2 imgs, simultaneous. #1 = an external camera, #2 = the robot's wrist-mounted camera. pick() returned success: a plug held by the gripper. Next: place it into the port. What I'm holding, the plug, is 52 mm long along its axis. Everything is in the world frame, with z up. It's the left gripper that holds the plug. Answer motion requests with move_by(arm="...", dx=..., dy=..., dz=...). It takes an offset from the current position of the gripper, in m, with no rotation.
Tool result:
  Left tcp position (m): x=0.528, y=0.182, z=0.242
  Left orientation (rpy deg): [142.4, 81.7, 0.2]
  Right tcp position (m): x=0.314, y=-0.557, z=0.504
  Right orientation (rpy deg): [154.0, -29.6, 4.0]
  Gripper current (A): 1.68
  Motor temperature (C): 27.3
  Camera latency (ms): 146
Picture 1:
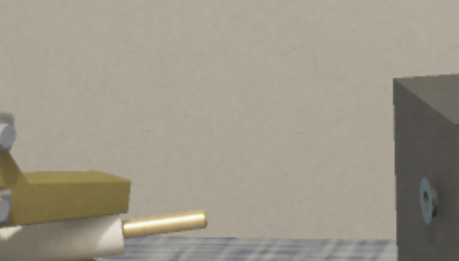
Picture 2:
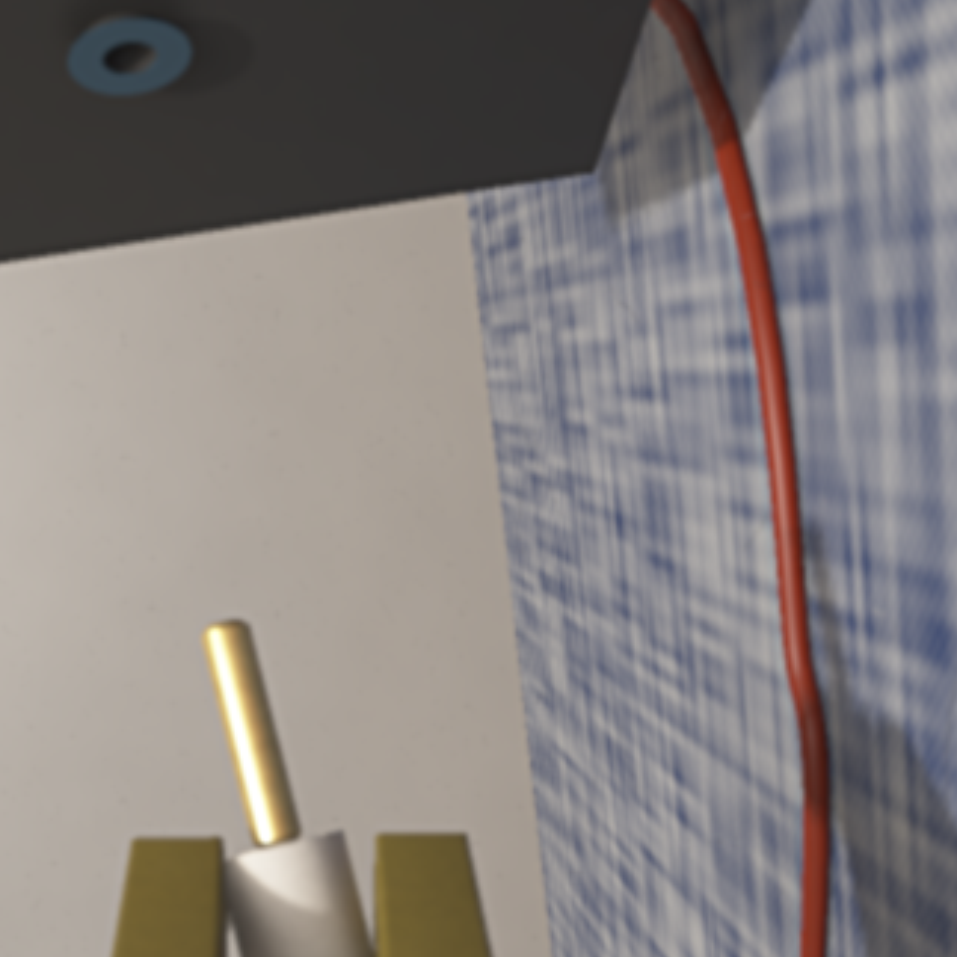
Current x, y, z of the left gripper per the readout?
x=0.528, y=0.182, z=0.242
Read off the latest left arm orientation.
[142.4, 81.7, 0.2]
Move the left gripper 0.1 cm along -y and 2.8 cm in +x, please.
move_by(arm="left", dx=0.028, dy=-0.001, dz=0.000)
